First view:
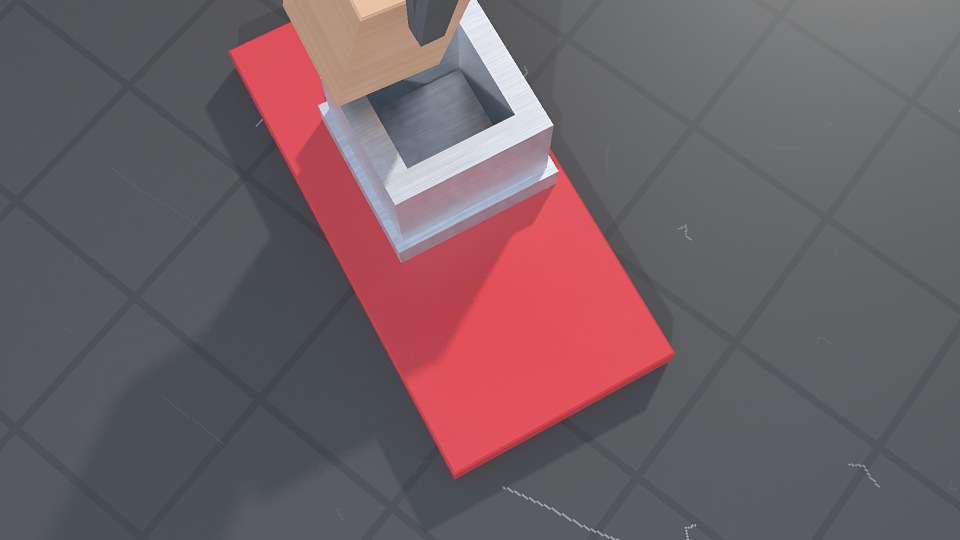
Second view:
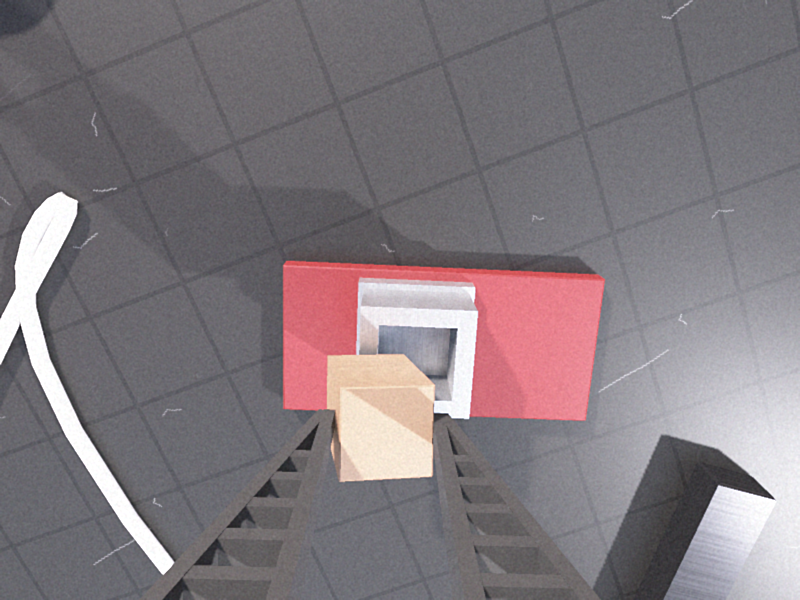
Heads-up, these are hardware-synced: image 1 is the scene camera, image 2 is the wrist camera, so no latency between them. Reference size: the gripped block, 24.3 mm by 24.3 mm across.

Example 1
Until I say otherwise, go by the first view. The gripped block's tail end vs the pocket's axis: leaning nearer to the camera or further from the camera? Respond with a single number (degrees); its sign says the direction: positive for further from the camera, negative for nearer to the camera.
-6
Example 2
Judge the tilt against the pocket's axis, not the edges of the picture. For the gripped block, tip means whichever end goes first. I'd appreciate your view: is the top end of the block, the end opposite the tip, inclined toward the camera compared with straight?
Yes
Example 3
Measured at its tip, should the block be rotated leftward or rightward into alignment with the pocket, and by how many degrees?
Rightward, 12°
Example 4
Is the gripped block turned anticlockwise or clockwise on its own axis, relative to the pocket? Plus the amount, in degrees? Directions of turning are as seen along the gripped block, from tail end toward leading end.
0°
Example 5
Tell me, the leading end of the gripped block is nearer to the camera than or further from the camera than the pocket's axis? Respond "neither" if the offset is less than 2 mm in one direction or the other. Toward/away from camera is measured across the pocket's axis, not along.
Further
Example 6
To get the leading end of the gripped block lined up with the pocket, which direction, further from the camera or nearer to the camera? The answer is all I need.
Nearer
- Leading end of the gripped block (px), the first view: (361, 35)
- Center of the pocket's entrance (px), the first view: (433, 92)
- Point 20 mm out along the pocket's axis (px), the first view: (429, 46)
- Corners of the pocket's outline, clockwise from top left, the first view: (352, 70), (457, 19), (515, 114), (407, 168)
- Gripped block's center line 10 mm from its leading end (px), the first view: (367, 15)
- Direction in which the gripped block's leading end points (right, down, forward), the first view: [-0.23, 0.21, 0.95]
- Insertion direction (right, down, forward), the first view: [0.00, 0.29, 0.96]
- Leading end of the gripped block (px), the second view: (365, 392)
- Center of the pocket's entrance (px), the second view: (416, 363)
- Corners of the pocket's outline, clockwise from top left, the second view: (378, 324), (458, 328), (452, 401), (375, 398)
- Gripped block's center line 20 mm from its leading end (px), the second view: (374, 409)
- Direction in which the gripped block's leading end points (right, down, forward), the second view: [-0.19, -0.11, 0.98]
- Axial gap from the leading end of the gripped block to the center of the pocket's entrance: 5.7 mm
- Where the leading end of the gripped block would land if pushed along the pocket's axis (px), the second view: (365, 385)
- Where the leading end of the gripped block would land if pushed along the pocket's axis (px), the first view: (364, 49)
